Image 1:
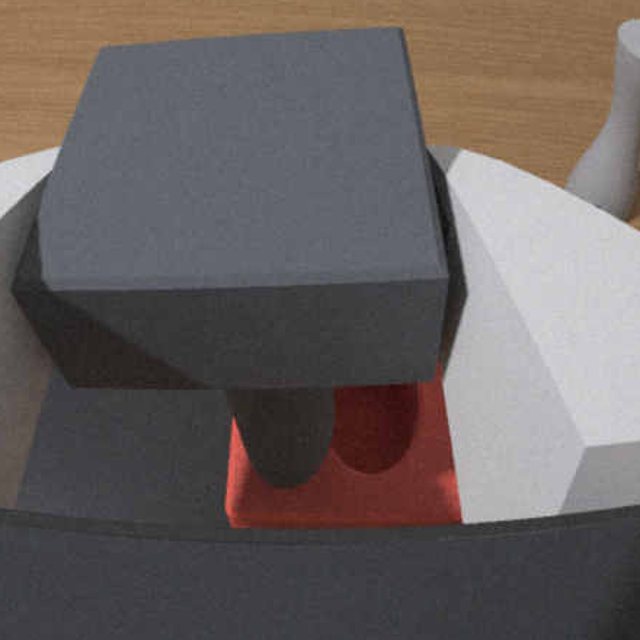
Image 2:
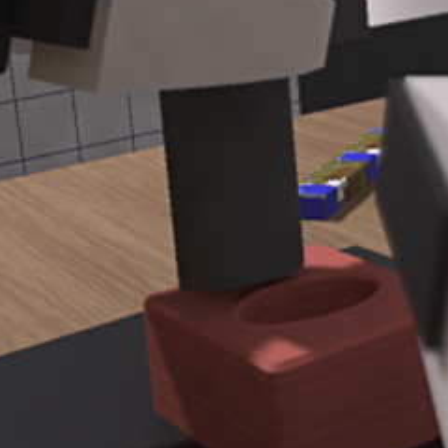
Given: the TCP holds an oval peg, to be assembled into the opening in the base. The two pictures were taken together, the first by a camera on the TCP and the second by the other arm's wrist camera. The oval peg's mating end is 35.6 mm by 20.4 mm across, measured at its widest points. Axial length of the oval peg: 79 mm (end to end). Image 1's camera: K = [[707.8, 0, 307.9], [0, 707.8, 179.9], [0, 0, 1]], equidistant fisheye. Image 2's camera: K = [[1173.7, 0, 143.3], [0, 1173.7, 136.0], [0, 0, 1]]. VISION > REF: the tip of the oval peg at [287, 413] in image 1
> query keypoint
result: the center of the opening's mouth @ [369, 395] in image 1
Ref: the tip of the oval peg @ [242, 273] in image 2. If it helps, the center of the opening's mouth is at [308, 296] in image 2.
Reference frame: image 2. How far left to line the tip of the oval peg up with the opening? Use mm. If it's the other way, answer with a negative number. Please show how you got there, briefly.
Tip at [242, 273], opening at [308, 296]
Gap along the axis ≈ 2.8 mm
Pushed straight in, it lands at [243, 283]
Its miss has a component of 63.3 px left
Scale that way ≈ 4.14 px/mm
Offset = 63.3 / 4.14 = 15.3 mm
=> -15.3
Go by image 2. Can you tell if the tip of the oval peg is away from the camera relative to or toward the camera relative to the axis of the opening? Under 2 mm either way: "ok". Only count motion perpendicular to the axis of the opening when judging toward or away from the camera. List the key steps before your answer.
Image 2: tip at [242, 273], opening at [308, 296]
Image 1: tip at [287, 413], opening at [369, 395]
Let g be the gap along the axis, d the offset away from image 2's camera, and s the offset to the right in image 2
s ≈ -15.3 mm
In image 2 it looks 6.7 mm out along the axis: 0.93 g + 0.37 d + 0.01 s = 6.7
In image 1 it looks -16.8 mm across the axis (right is positive): -0.91 d + 0.42 s = -16.8
Solving: g = 2.8 mm, d = 11.4 mm
=> away
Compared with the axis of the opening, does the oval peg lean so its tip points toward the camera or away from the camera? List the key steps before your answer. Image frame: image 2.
If it were straight, the oval peg would be seen about 70° from end-on
It's seen about 74° from end-on
Its top leans 74 - 70 = 4° away from the camera, so its tip points toward the camera
=> toward
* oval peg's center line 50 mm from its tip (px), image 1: [259, 270]
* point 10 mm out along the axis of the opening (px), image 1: [373, 374]
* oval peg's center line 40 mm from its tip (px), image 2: [227, 114]
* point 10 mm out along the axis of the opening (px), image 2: [305, 256]
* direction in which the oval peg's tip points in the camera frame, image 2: [0.10, 0.98, 0.15]
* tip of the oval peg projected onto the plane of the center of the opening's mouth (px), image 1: [287, 418]
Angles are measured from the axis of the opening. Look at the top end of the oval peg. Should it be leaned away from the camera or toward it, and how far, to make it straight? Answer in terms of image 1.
Toward the camera, 2 degrees
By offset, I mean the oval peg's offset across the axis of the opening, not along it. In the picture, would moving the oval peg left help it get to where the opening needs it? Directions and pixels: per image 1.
No
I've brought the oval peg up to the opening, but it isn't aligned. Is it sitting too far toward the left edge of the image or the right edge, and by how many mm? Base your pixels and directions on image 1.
The left edge, 17.8 mm
